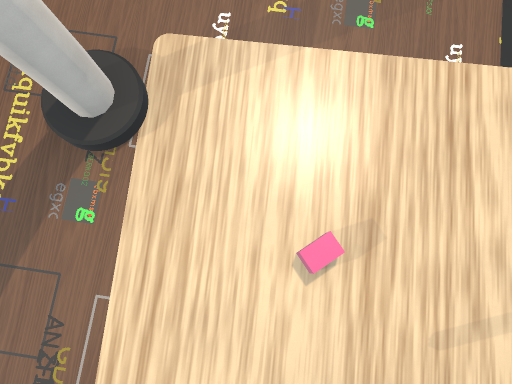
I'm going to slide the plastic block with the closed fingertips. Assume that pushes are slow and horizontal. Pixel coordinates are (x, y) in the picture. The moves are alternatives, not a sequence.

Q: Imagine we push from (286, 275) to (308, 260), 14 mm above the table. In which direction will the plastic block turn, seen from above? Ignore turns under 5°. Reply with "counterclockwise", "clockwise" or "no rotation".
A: no rotation

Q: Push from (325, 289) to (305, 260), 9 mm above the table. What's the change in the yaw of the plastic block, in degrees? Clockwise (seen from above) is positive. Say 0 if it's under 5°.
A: 40

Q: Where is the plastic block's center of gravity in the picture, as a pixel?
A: (319, 252)

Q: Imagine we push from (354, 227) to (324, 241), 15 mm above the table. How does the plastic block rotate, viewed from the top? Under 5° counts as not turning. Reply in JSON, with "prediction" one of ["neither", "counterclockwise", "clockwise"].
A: {"prediction": "counterclockwise"}

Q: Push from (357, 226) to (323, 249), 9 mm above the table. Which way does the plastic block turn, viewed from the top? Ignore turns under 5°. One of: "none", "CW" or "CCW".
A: none

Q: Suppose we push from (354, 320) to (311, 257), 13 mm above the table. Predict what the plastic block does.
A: It slides, and turns clockwise by about 40° (seen from above).
